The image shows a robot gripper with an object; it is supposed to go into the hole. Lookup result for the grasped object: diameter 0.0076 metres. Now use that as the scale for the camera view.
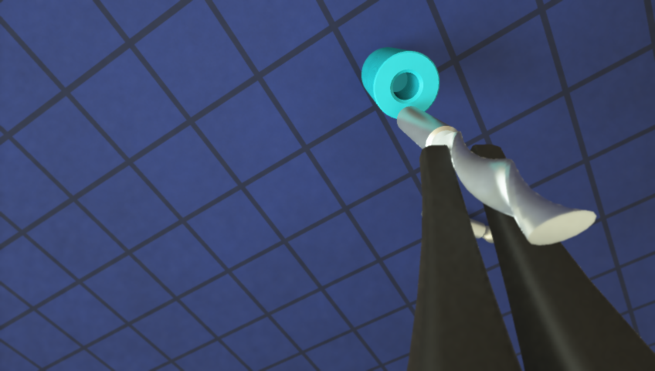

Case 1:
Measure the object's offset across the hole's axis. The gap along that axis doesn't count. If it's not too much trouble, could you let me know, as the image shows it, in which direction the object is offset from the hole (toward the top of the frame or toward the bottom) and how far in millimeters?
Toward the bottom of the frame, 8.8 mm
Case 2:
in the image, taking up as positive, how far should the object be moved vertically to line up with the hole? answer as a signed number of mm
+8.8 mm
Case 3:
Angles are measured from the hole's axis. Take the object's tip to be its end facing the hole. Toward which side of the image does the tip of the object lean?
Left
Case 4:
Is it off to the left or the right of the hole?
right
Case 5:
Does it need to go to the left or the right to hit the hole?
left
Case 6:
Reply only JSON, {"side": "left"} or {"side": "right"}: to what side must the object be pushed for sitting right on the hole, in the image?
{"side": "left"}
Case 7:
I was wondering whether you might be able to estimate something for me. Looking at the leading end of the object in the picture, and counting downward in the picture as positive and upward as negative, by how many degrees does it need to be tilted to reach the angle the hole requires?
-2.3°
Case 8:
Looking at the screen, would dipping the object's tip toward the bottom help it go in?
No
